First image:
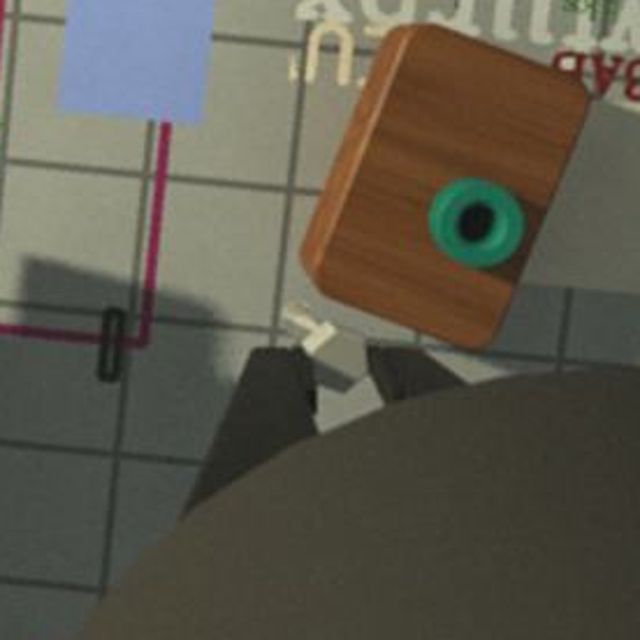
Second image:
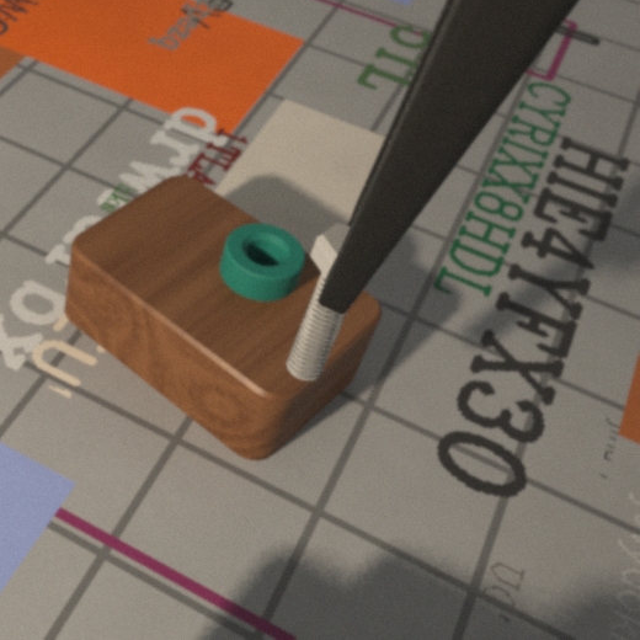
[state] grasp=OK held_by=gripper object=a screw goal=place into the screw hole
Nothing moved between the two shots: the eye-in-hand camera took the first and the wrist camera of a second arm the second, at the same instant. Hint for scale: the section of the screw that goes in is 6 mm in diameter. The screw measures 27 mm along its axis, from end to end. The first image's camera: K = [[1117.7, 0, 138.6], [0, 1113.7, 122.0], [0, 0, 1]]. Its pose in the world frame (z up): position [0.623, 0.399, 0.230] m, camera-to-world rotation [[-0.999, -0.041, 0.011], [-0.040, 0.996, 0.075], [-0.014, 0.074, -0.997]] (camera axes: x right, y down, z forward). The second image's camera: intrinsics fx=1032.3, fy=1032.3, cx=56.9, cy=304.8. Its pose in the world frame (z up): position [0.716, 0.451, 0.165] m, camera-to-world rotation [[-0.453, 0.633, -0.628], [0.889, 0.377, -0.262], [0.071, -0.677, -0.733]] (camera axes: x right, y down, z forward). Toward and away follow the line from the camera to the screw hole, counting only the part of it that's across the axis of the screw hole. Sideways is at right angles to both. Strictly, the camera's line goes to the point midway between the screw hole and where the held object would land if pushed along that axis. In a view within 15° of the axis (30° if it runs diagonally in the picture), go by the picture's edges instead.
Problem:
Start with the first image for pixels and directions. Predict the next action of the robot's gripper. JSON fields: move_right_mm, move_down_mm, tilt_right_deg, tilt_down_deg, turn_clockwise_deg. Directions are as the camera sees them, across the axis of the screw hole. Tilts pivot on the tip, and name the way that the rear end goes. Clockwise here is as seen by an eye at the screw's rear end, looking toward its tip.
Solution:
{"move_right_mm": 34.6, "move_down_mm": -15.0, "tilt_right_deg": -7, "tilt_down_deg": -1, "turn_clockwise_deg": 0}
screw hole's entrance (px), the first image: (481, 225)
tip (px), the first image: (296, 317)
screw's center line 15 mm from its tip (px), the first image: (319, 340)
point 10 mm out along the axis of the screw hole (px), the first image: (498, 235)
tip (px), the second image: (303, 368)
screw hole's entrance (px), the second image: (265, 249)
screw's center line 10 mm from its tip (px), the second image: (321, 324)
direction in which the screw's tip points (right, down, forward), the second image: [-0.13, 0.75, 0.65]
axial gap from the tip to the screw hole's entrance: 9 mm
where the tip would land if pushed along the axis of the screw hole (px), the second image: (290, 401)
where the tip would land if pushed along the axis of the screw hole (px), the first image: (290, 305)
